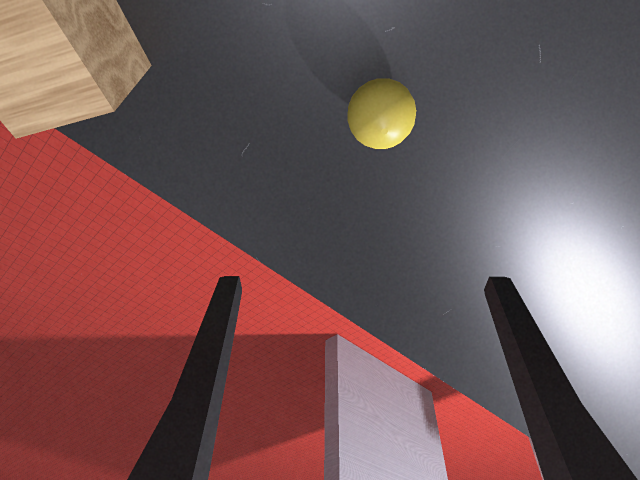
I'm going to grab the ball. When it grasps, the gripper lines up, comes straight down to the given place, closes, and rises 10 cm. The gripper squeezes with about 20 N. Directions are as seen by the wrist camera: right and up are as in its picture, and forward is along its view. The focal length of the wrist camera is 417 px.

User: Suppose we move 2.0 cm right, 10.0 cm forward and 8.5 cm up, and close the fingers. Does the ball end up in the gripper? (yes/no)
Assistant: yes
